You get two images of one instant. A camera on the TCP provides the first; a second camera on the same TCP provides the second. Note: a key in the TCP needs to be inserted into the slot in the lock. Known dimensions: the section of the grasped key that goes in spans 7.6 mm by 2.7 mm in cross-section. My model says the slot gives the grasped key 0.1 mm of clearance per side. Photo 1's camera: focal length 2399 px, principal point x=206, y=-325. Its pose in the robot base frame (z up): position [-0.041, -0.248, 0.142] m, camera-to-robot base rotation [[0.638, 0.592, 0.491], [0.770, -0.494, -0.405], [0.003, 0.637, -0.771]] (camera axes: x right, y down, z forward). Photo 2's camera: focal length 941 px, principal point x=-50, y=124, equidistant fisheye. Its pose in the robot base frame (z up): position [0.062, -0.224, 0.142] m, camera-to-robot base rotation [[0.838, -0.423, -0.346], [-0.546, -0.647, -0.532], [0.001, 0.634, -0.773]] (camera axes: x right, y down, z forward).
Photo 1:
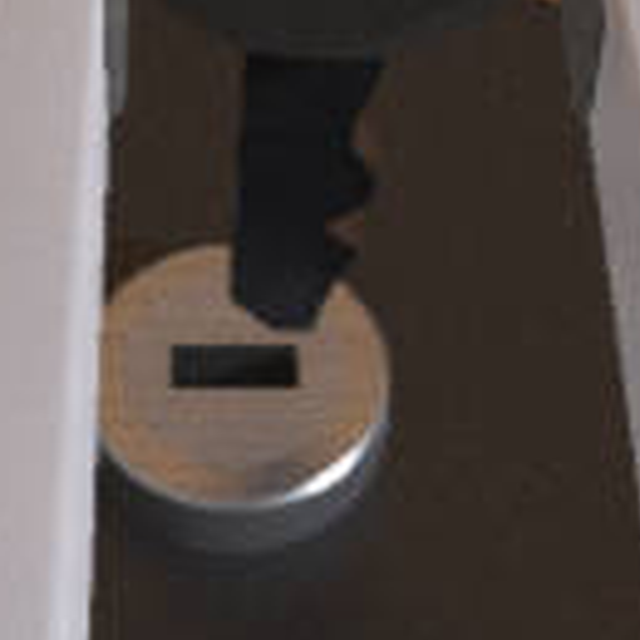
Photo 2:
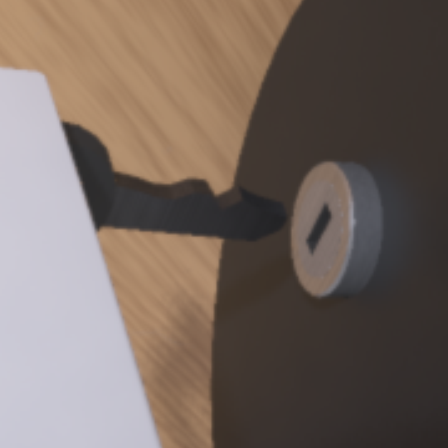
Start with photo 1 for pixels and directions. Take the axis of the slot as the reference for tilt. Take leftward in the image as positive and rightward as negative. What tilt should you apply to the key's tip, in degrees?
-2°
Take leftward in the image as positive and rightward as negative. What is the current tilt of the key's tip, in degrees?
2°
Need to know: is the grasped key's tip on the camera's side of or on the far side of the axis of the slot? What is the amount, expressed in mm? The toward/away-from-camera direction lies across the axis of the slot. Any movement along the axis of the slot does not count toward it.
camera's side, 1.2 mm
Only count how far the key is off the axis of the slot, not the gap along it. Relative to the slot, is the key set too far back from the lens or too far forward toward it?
Too far forward toward the lens, 1.2 mm.
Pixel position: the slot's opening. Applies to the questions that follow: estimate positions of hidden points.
x=234, y=366
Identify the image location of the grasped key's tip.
x=291, y=312
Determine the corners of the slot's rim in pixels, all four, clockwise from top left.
x=169, y=345, x=298, y=345, x=300, y=388, x=169, y=388
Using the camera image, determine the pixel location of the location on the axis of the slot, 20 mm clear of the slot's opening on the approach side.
x=236, y=152
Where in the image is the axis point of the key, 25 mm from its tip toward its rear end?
x=321, y=19
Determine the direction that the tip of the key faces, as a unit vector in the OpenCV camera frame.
[-0.04, 0.77, 0.64]
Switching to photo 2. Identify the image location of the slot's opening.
x=319, y=228
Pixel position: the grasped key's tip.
x=282, y=216
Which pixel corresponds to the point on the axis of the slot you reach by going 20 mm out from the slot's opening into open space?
x=184, y=220
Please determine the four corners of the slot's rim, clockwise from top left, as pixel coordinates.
x=326, y=200, x=332, y=216, x=311, y=256, x=306, y=240
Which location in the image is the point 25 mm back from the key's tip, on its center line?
x=103, y=197
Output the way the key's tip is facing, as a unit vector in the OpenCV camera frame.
[0.99, 0.12, 0.10]
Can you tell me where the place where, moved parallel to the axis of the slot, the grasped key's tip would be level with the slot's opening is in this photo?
x=330, y=219
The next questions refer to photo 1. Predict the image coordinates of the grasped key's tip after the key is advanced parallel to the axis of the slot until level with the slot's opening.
x=288, y=385
